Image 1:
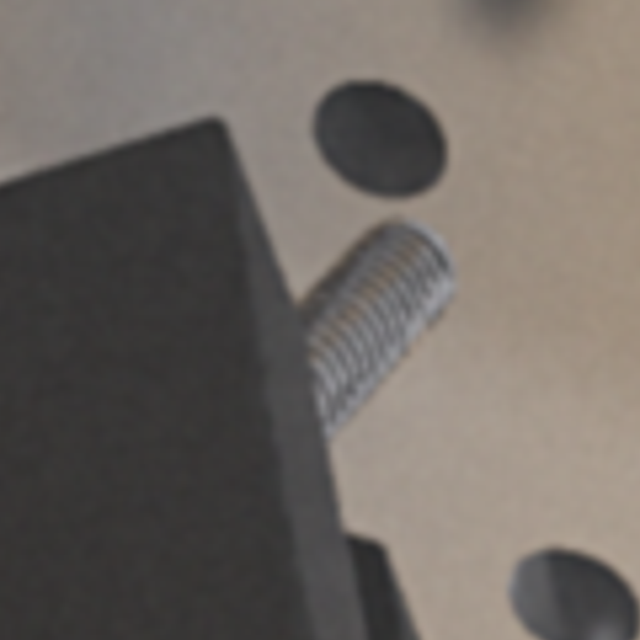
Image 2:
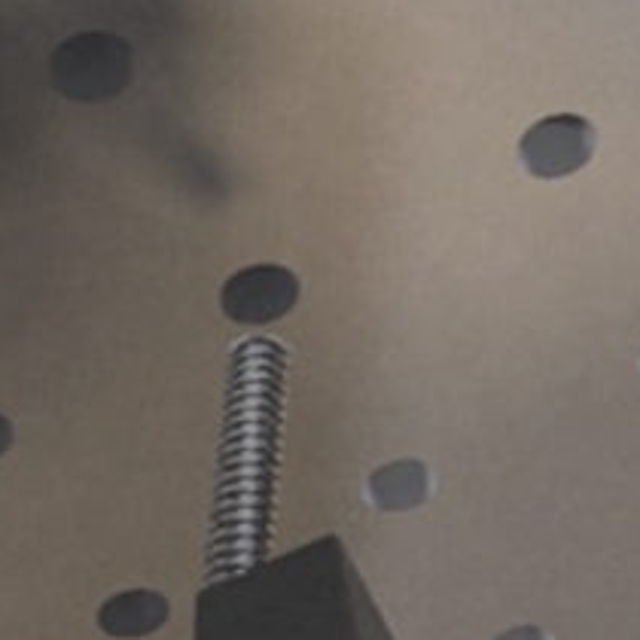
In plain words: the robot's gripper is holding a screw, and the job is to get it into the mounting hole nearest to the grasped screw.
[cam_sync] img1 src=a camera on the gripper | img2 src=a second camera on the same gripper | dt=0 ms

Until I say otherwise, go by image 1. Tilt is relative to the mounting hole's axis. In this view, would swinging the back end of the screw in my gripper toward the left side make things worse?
Yes
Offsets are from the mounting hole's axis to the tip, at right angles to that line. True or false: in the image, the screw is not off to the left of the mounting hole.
True
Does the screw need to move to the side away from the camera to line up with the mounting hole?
Yes
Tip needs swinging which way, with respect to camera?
Toward the camera.
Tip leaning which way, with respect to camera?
Away from the camera.
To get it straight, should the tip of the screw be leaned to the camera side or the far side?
Lean it 14° to the camera side.
